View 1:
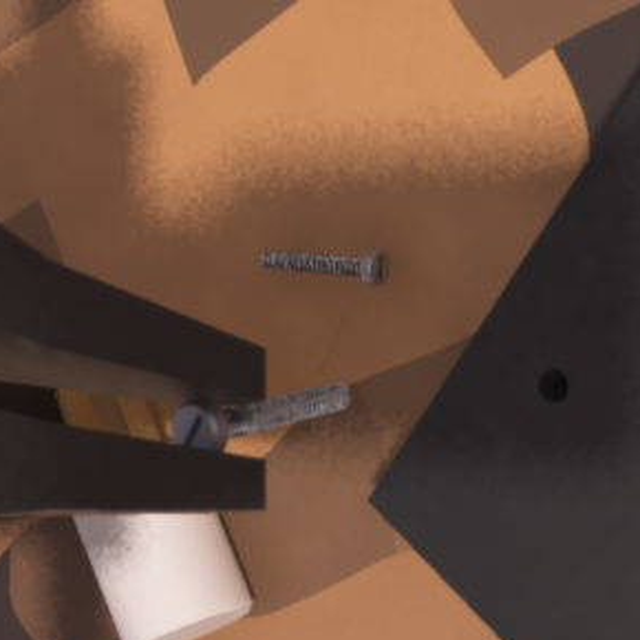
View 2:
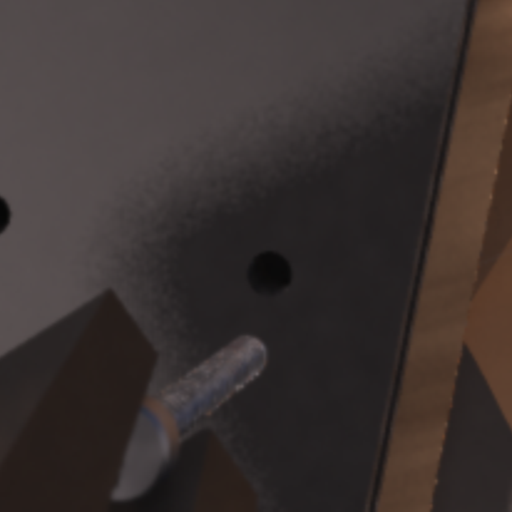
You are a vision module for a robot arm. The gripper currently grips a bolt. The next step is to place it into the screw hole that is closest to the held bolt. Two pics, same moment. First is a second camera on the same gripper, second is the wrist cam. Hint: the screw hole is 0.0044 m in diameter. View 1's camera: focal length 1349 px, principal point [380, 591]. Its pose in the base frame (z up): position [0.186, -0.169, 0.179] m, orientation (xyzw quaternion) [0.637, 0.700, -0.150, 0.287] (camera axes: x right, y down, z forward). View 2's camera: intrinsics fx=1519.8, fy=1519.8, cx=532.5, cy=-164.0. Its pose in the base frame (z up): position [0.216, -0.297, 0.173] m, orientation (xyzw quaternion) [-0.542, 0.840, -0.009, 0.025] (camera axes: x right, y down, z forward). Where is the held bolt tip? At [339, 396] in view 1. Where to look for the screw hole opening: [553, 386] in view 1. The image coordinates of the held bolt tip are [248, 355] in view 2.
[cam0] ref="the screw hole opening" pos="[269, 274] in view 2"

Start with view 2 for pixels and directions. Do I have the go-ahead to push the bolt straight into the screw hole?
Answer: No. Tilt the bolt's back end 5° right and 4° down in the image, pivoting on its tip. Move the bolt 6 mm left and 3 mm down in the image. Then slide it straight in.
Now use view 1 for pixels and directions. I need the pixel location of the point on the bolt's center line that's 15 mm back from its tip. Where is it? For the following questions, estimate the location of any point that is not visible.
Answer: [253, 417]
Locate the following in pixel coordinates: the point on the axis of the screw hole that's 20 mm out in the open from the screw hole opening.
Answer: [468, 392]
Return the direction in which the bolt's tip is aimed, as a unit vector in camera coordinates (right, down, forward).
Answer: [0.55, -0.26, 0.79]
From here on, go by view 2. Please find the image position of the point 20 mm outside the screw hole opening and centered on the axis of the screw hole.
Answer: [220, 333]
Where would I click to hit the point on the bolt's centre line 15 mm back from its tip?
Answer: [176, 409]
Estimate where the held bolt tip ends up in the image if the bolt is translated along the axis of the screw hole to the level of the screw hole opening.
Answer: [330, 244]
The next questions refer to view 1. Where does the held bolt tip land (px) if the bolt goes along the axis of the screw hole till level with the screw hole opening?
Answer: [509, 384]
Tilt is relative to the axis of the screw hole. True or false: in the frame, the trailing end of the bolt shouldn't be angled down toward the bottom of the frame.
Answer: True
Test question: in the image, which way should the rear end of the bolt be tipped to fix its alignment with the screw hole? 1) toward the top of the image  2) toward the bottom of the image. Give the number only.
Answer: 1
